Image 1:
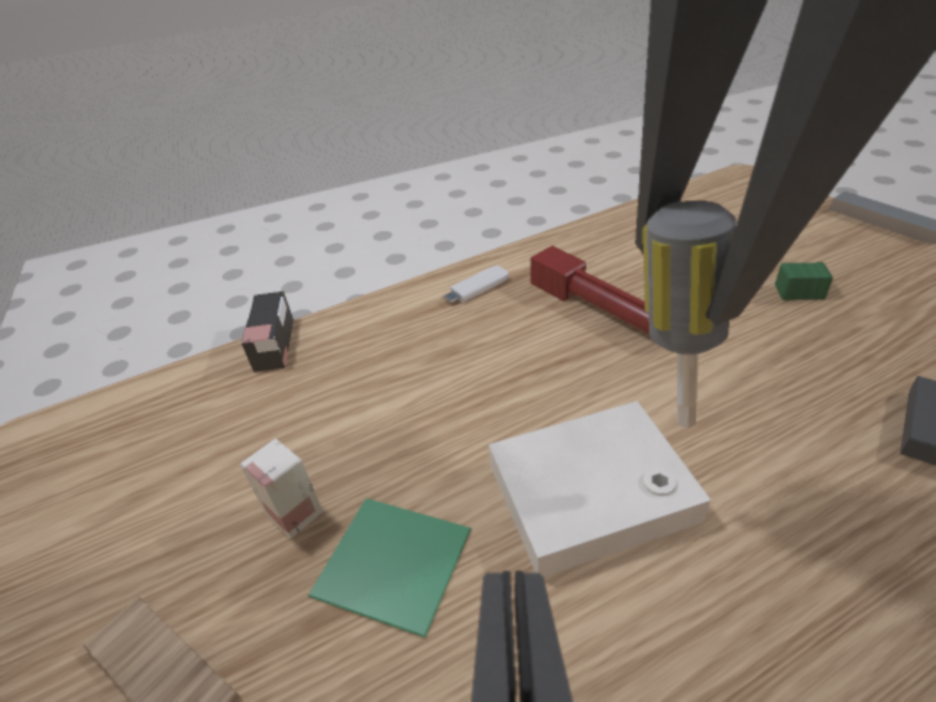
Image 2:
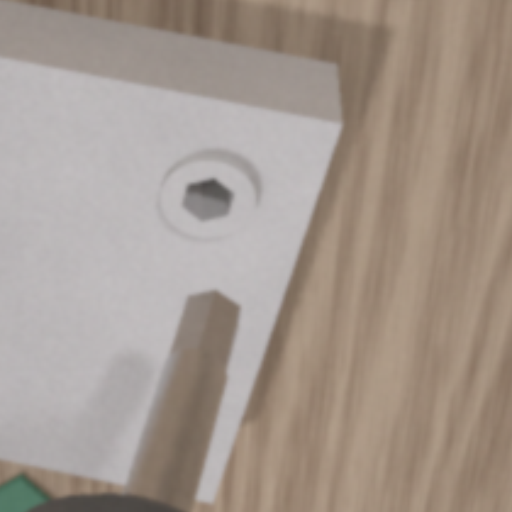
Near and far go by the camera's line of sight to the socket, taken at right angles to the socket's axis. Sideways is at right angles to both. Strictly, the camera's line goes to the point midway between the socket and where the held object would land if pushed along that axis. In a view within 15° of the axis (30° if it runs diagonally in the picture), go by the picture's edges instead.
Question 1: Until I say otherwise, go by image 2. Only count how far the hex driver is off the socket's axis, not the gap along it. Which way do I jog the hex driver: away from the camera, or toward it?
away

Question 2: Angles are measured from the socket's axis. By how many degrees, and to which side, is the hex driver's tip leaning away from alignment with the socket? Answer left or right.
9 degrees, right

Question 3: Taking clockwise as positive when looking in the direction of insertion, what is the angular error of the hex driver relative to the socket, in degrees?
-8°

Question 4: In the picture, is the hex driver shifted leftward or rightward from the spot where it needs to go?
It's shifted rightward.

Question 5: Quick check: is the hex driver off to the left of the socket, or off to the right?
It's off to the right.
